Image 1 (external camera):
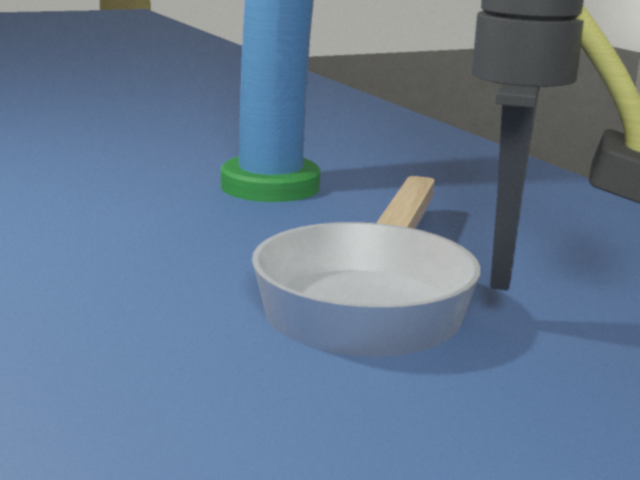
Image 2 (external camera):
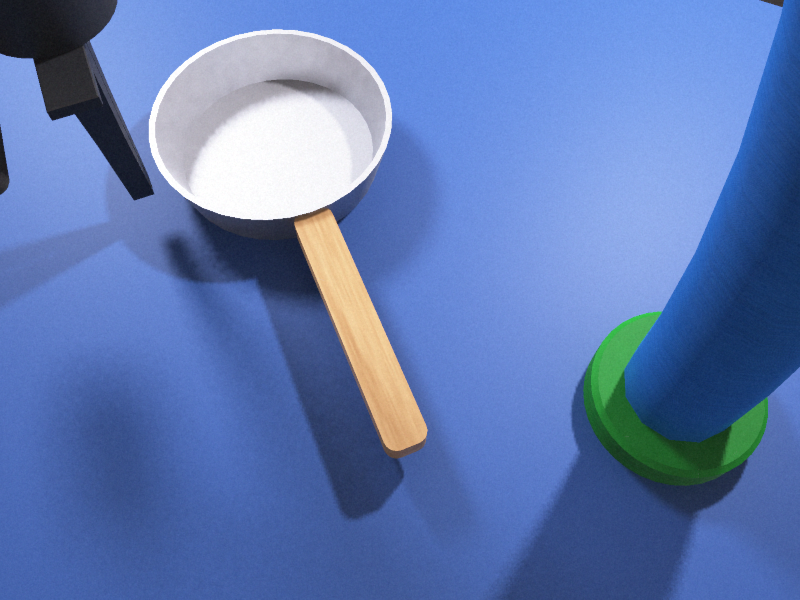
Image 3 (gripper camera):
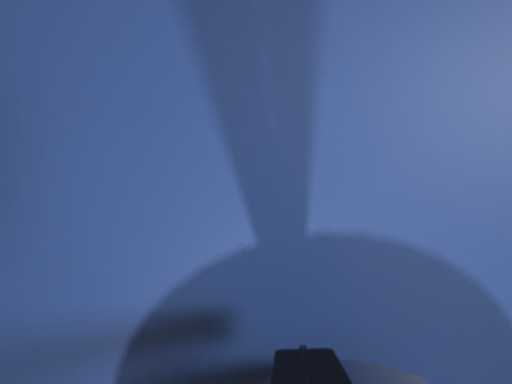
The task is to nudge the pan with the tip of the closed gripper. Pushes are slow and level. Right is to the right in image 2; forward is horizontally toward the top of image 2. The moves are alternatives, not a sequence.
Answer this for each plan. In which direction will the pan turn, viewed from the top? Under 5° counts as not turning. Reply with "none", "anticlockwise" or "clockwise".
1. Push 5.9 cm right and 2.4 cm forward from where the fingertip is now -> none
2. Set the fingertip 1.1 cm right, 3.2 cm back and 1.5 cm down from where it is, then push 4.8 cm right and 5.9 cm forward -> clockwise
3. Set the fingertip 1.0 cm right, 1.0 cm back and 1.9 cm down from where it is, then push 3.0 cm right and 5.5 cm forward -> clockwise
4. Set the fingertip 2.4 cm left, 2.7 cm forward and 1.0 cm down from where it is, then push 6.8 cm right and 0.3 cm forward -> none
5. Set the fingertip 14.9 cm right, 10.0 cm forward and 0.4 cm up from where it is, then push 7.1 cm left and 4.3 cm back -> anticlockwise
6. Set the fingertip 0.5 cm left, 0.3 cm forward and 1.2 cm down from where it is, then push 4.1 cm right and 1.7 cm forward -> none
